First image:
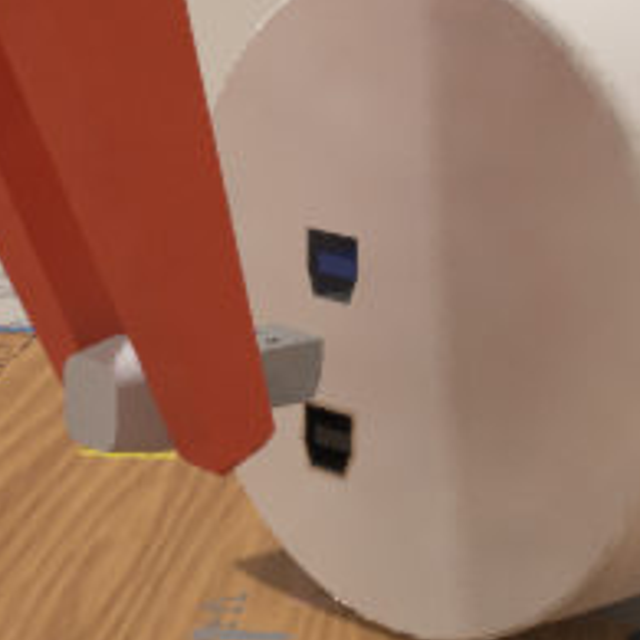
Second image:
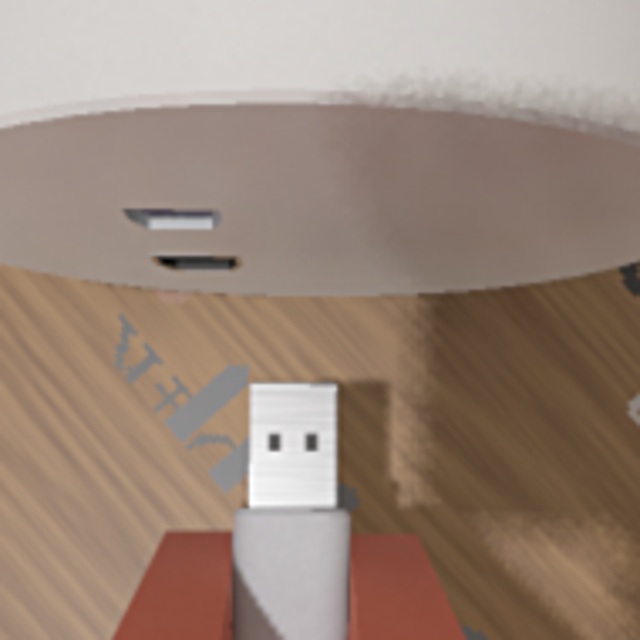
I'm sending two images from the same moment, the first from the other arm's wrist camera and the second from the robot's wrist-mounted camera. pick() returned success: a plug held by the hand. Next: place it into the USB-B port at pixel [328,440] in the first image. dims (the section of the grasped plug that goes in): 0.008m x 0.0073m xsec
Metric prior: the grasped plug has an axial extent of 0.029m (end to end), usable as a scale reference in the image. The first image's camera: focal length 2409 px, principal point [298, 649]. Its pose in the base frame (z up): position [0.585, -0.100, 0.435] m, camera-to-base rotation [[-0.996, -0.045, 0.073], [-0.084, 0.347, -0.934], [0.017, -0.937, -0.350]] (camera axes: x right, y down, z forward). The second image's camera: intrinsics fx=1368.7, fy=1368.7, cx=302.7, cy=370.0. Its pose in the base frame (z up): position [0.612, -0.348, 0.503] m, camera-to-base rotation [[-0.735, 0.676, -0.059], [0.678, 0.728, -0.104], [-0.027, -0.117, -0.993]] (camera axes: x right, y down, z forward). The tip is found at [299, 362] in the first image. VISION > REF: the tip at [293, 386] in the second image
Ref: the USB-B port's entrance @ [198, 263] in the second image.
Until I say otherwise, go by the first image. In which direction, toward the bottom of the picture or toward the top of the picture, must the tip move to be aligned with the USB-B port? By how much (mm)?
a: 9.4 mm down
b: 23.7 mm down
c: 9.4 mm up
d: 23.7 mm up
a
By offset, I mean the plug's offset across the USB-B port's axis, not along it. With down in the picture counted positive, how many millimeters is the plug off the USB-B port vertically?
-9.4 mm
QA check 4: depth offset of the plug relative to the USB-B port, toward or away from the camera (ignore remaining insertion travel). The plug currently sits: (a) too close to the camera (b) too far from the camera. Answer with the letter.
a
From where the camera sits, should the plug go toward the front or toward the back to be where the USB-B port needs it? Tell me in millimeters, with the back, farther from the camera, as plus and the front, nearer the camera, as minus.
+15.0 mm
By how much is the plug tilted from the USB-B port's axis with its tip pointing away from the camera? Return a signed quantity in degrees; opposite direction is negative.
0
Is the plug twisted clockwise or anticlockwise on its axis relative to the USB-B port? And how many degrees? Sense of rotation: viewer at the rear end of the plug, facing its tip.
2° clockwise
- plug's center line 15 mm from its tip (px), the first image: [195, 382]
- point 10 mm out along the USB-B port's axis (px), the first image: [265, 454]
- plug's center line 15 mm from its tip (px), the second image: [291, 541]
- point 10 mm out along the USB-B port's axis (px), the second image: [196, 354]
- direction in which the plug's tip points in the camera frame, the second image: [0.01, -0.99, 0.12]
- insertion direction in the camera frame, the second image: [0.01, -0.99, 0.12]
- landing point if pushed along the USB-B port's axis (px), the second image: [295, 236]
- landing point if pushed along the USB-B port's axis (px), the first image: [395, 343]
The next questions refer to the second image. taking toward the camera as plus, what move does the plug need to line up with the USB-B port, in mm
-14.6 mm
